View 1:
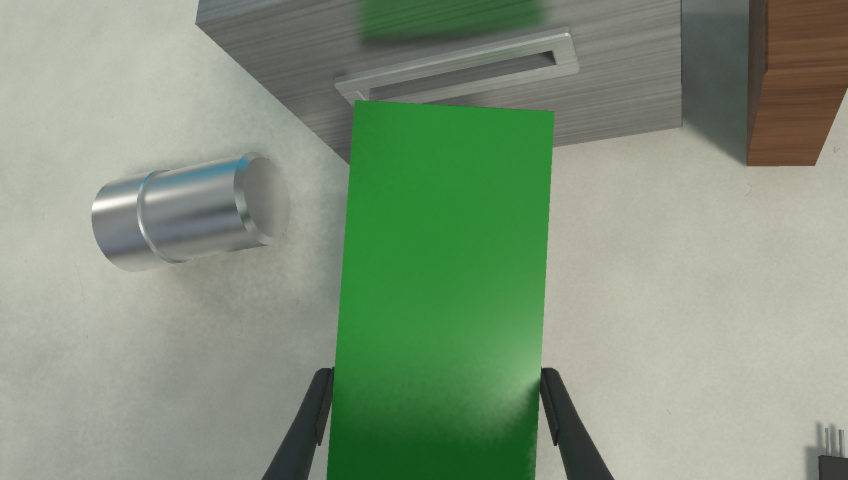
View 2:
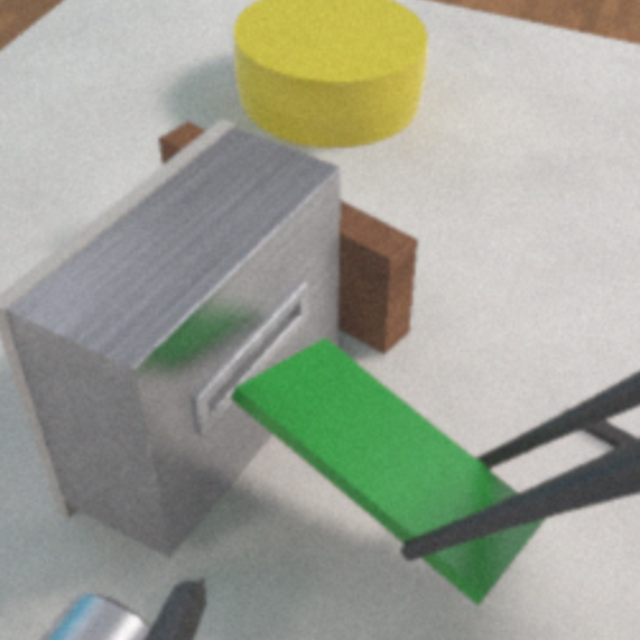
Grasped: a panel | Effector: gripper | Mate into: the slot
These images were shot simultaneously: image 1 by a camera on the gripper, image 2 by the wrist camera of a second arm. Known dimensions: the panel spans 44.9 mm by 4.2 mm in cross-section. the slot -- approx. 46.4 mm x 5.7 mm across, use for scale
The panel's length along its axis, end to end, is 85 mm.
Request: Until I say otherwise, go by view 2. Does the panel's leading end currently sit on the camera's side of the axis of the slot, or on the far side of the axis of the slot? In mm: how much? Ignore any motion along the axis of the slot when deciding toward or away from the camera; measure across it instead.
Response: 0 mm
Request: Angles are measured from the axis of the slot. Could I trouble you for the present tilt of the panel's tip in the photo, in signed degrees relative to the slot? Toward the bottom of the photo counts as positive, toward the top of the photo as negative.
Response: -15°
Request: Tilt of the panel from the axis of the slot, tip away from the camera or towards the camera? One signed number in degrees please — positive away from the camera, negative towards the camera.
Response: -5
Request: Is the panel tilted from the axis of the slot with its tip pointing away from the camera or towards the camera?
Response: Towards
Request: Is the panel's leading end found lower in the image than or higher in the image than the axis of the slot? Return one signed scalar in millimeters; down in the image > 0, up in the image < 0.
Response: 0
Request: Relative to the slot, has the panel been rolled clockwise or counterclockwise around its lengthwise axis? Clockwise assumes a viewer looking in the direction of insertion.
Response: Clockwise
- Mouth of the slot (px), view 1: [453, 79]
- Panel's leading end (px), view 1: [453, 107]
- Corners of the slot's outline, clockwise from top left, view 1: [358, 91], [551, 51], [556, 66], [368, 103]
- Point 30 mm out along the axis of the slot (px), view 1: [453, 198]
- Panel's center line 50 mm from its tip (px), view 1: [439, 328]
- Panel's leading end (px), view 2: [279, 365]
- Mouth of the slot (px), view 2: [257, 355]
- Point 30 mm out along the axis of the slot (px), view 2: [348, 396]
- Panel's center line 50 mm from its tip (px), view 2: [416, 477]
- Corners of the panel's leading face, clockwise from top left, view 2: [234, 386], [324, 337], [319, 347], [228, 397]
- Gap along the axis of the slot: 8 mm
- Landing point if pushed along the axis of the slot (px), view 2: [257, 355]
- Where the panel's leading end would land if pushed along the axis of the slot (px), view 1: [453, 79]
